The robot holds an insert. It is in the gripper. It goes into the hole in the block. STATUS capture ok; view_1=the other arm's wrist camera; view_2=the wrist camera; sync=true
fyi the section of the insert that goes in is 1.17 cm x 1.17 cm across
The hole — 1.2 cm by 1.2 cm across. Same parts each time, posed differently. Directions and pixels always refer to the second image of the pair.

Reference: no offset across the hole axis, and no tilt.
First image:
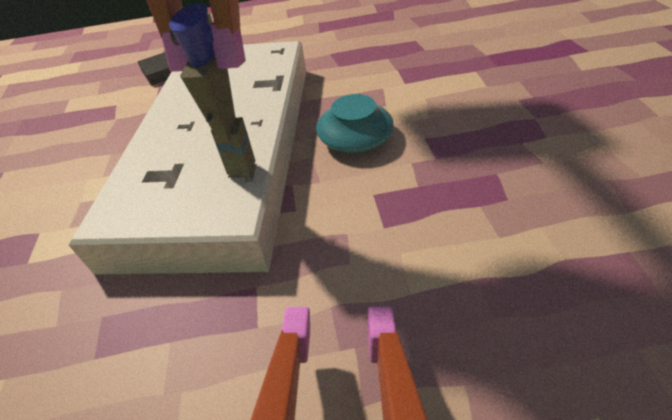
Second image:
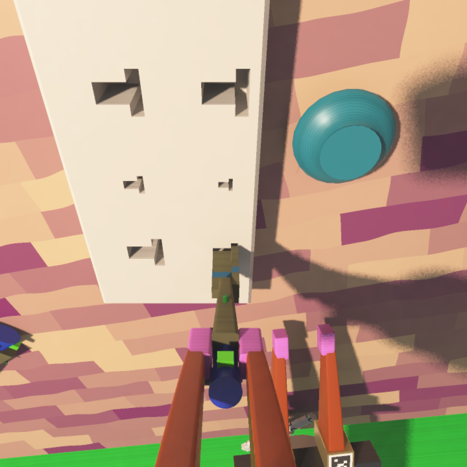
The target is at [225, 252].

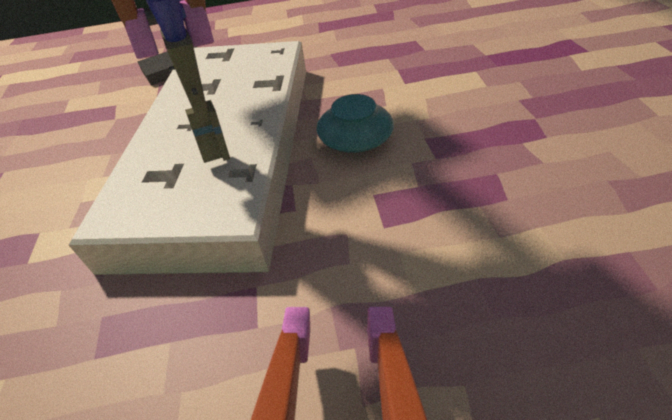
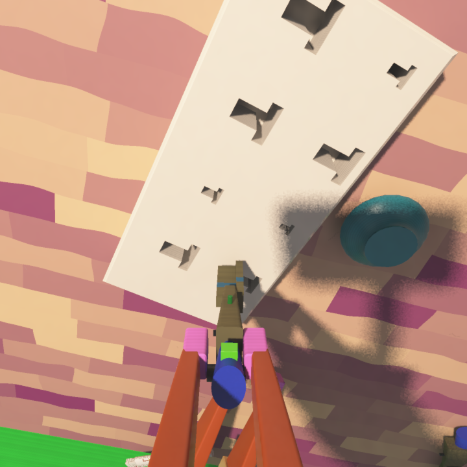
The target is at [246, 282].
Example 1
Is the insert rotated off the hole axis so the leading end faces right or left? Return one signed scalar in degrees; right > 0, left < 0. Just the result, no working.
-2

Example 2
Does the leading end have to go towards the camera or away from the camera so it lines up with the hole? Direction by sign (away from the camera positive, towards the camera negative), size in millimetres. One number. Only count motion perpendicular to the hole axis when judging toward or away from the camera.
11

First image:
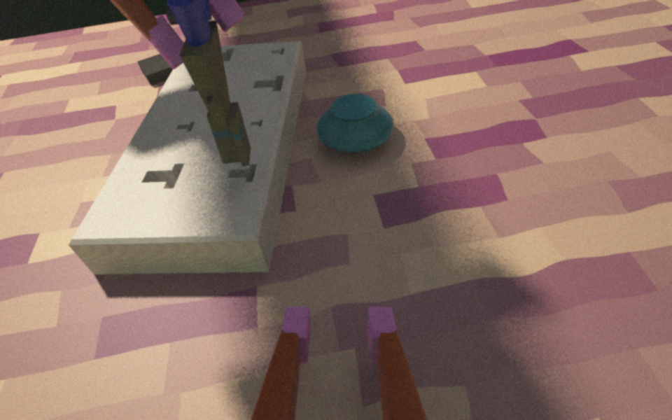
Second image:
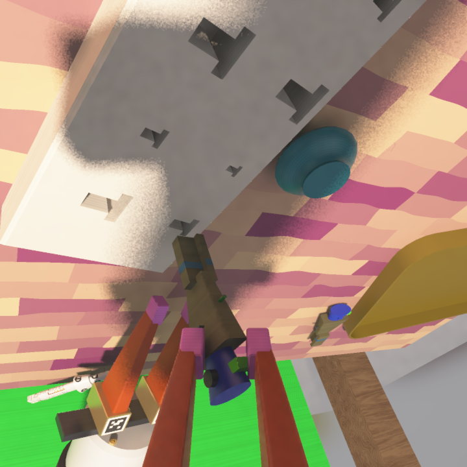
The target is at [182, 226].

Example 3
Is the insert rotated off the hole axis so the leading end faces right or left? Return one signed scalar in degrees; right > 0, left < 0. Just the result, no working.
-1

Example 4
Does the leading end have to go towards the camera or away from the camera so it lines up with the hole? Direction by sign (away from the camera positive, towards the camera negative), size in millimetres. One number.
0
